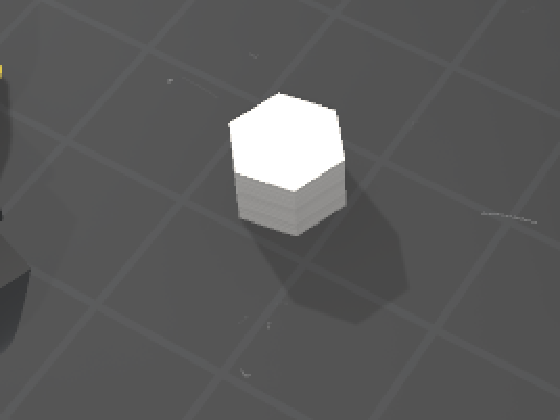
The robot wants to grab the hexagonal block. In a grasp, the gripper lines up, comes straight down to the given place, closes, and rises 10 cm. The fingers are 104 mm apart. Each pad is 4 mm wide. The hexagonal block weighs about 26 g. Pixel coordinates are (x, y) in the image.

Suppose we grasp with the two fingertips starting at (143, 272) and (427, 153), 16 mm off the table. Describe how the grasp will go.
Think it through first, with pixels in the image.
Way in: clear.
The fingers overlap it by 10 mm from their tips.
They meet a corner or a slope.
That's too steep for friction to hold.
Answer: It slips out as the fingers close.
